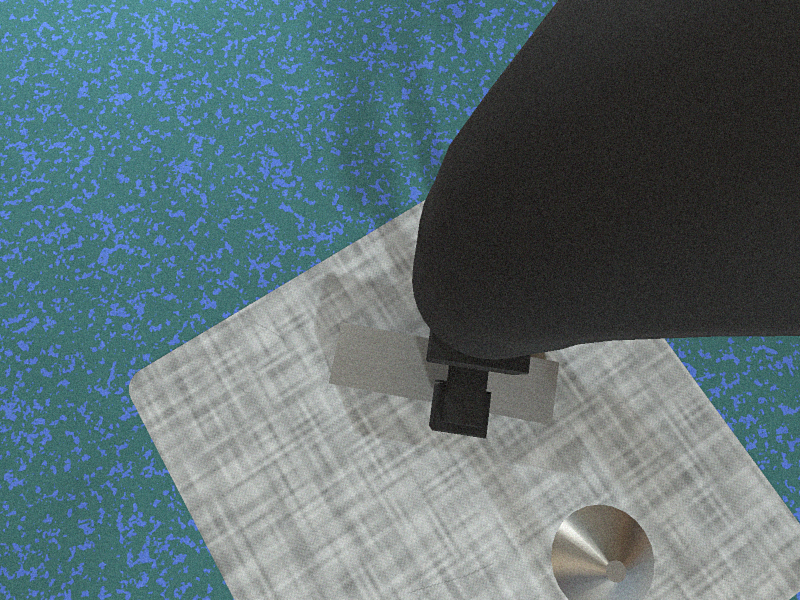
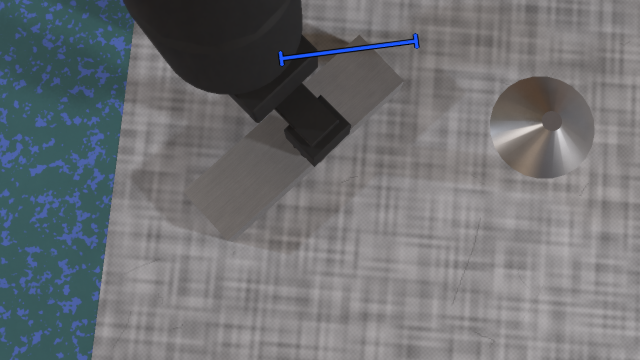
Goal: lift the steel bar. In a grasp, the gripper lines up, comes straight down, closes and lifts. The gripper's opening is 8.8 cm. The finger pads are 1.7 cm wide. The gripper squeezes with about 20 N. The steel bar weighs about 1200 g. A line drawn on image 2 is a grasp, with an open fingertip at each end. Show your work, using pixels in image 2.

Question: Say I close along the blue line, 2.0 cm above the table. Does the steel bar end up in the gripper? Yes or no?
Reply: Open fingertips: (281, 58) and (416, 41)
Way in: clear.
The fingers overlap it by 0.4 cm from their tips.
They meet a corner or a slope.
That's too steep for friction to hold.
Answer: No
